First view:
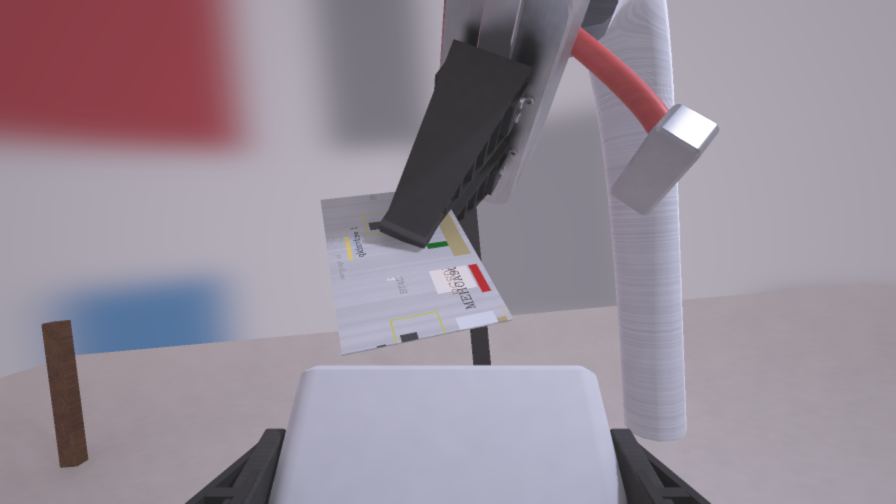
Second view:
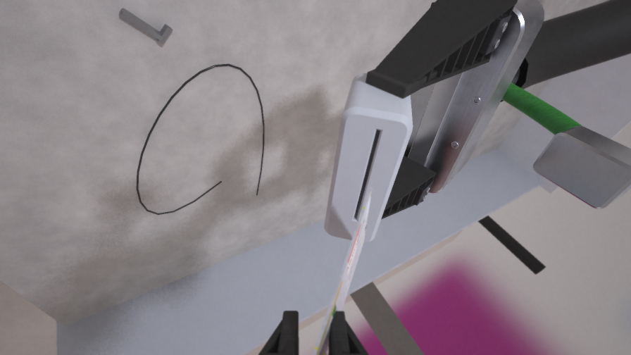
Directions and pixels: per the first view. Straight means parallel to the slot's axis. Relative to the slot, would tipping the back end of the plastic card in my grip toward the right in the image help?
Yes

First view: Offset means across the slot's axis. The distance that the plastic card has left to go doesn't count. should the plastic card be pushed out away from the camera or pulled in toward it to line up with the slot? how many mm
pushed out away from the camera, 3.7 mm

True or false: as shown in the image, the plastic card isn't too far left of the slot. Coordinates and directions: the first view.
False

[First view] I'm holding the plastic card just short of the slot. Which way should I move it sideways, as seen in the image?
Right.

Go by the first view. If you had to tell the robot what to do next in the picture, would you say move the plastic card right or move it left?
I'd say move it right.

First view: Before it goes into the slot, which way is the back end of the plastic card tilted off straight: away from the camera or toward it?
The back end is tilted 9° away from the camera.
